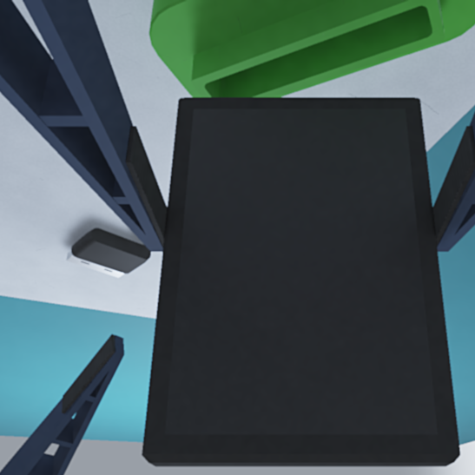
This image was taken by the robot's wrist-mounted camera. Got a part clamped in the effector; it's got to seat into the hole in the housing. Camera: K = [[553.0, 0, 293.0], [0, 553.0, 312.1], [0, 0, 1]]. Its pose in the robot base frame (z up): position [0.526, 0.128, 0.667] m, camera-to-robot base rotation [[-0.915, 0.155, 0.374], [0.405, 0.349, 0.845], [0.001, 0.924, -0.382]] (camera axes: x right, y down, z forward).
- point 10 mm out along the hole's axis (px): (312, 90)
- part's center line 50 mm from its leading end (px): (300, 283)

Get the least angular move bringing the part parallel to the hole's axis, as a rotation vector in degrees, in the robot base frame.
[0, 0, 0]
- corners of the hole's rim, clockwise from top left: (202, 84), (426, 3), (433, 35), (220, 107)

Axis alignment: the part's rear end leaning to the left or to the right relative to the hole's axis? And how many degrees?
0°

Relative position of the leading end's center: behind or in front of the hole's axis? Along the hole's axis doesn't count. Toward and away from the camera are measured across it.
behind

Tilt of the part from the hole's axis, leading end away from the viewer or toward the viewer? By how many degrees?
0°
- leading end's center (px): (299, 106)
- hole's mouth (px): (312, 61)

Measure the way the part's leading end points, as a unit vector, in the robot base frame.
[0.00, 0.00, -1.00]

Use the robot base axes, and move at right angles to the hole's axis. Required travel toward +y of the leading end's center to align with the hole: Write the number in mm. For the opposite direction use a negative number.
-0.2
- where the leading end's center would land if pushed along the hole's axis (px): (298, 66)

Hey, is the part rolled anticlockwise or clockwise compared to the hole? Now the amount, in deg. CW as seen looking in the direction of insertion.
clockwise, 24°

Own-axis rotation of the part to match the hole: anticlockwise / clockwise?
anticlockwise

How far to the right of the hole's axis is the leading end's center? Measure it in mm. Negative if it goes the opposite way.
-3.4
